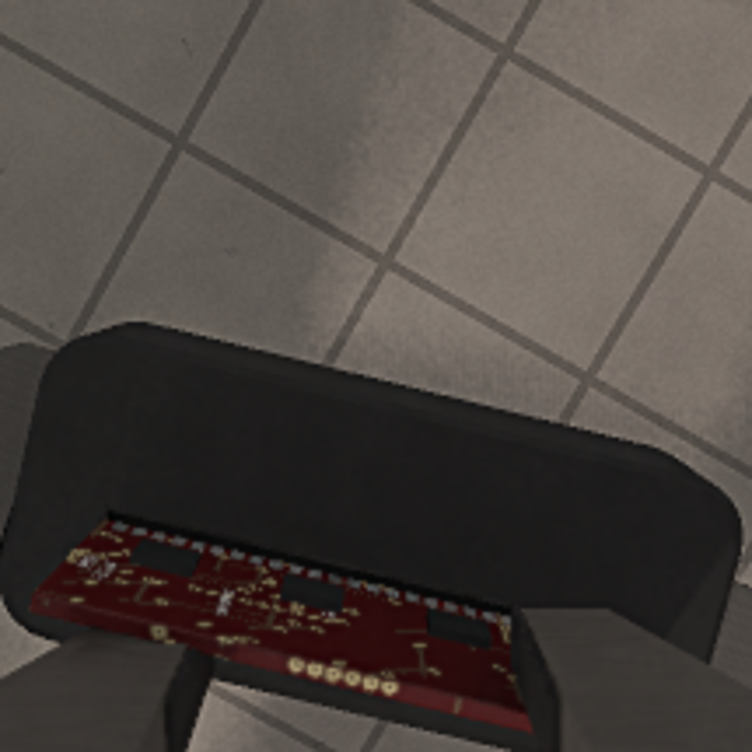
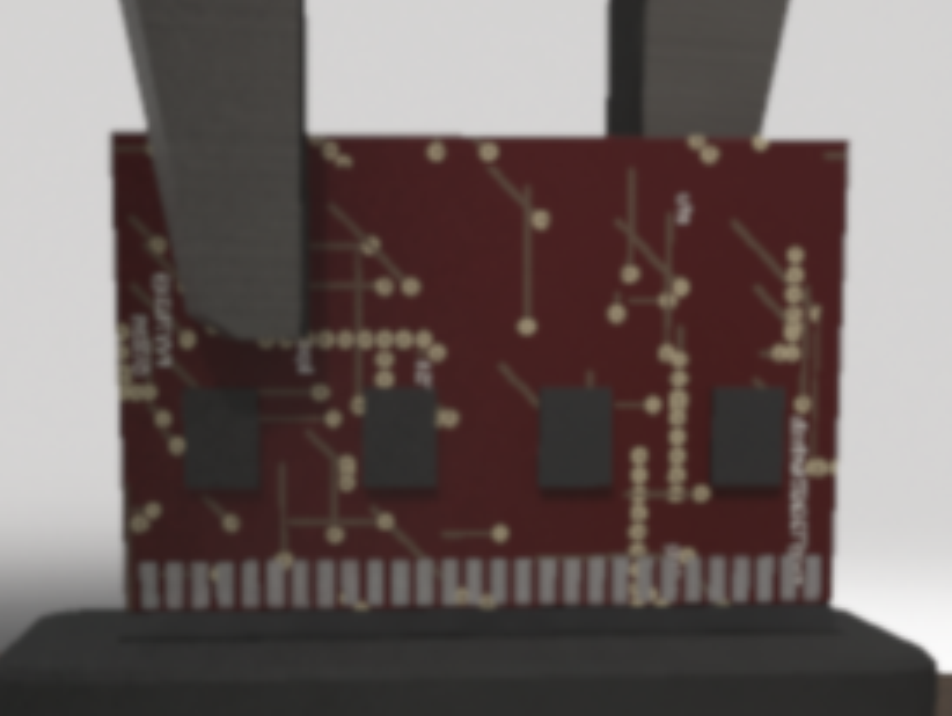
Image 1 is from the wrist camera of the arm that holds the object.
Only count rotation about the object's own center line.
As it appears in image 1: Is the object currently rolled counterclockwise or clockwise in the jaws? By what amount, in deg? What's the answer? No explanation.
14° clockwise
